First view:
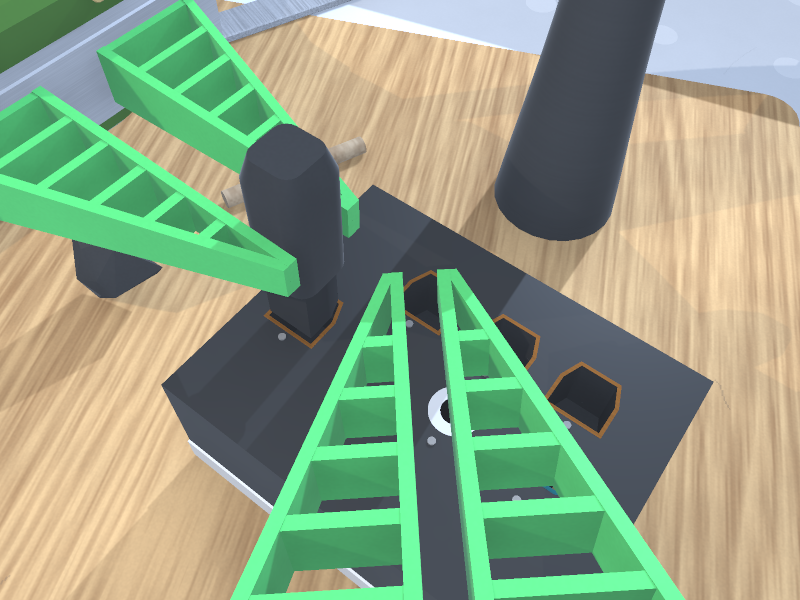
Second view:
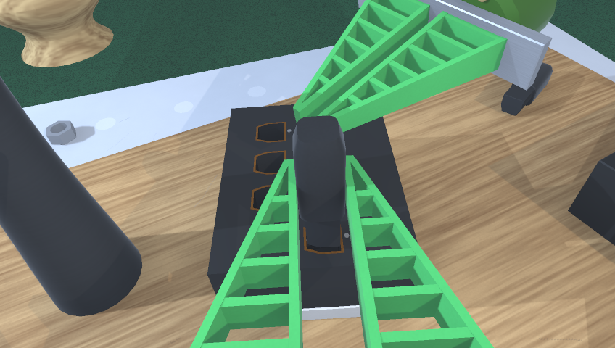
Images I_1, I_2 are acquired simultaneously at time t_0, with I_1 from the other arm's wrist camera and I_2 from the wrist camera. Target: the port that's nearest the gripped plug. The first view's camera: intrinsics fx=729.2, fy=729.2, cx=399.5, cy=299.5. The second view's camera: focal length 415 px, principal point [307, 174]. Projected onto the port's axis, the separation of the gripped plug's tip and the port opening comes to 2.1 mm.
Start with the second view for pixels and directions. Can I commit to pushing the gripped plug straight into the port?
Yes. It's lined up and straight, so push it straight in.
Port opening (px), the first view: [307, 311]
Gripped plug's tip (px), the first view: [307, 307]
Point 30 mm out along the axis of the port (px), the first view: [297, 237]
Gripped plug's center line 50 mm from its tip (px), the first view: [288, 166]
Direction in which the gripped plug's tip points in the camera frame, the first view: [-0.03, 0.56, 0.83]
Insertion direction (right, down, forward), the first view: [-0.03, 0.56, 0.83]
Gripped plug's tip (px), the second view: [322, 233]
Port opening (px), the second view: [322, 237]
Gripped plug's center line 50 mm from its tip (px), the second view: [318, 139]
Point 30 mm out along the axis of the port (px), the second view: [320, 186]
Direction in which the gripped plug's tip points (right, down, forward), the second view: [0.05, 0.70, 0.71]
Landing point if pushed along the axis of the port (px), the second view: [322, 236]
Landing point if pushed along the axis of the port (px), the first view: [308, 312]
